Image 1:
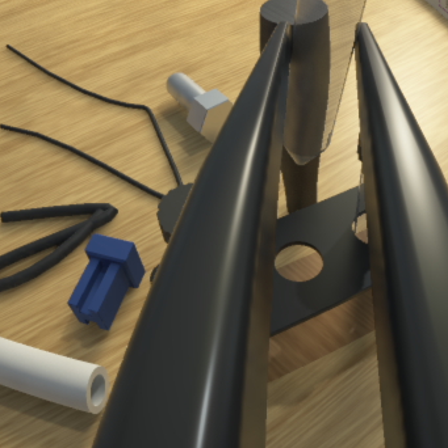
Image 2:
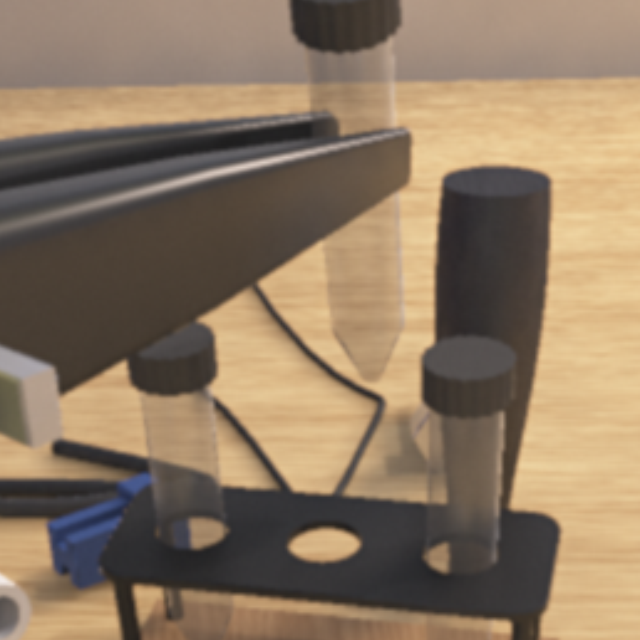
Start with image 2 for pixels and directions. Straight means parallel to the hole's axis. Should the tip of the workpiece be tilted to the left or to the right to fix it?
The tip should be tilted to the left.
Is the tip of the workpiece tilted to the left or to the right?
The tip is tilted to the right.
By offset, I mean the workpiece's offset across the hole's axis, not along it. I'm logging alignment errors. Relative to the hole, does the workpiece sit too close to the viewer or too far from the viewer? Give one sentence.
It sits too far from the viewer.
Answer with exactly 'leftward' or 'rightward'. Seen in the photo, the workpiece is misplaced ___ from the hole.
rightward
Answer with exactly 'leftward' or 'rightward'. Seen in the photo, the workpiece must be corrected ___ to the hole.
leftward
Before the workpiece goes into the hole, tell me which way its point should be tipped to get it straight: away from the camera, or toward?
Toward
